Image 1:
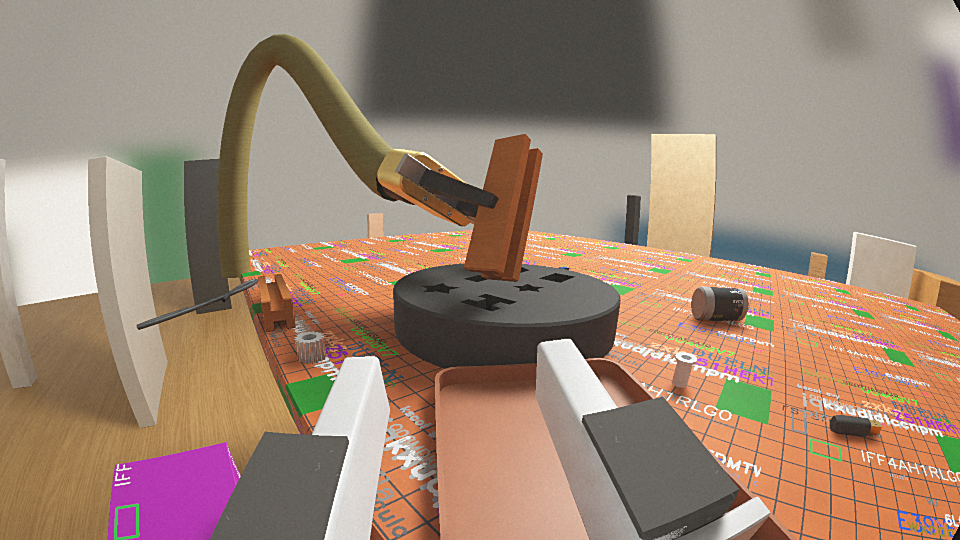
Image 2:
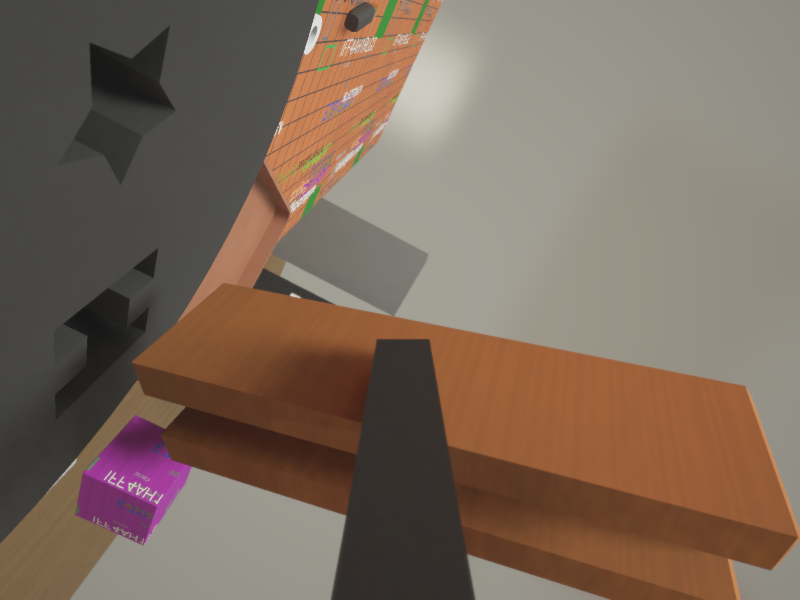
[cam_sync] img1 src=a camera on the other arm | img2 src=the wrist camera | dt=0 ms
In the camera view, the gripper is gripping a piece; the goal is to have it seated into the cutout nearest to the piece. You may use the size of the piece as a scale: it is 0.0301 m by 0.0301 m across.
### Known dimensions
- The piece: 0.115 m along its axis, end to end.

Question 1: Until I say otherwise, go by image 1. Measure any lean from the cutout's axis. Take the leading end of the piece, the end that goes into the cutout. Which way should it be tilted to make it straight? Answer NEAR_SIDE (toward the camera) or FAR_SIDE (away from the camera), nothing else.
FAR_SIDE

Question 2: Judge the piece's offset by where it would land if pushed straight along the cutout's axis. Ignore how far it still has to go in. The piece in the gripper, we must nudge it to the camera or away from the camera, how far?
Away from the camera, 1 mm.

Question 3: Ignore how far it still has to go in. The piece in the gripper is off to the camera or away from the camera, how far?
To the camera, 1 mm.

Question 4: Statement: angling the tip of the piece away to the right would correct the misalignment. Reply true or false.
true

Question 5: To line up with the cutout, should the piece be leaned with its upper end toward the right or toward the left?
Its upper end should be leaned toward the left.
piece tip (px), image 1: (491, 275)
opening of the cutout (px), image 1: (488, 301)
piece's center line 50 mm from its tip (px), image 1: (504, 213)
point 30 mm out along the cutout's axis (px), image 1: (490, 263)
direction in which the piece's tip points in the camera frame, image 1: [-0.23, 0.95, -0.19]
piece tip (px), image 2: (194, 367)
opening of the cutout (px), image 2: (108, 331)
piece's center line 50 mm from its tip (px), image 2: (393, 418)
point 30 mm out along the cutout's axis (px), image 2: (226, 389)
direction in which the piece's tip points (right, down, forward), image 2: [-0.95, -0.17, 0.26]
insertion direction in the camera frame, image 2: [-0.88, -0.46, -0.08]
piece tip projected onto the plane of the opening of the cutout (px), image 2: (112, 328)
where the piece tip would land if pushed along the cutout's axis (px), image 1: (490, 302)
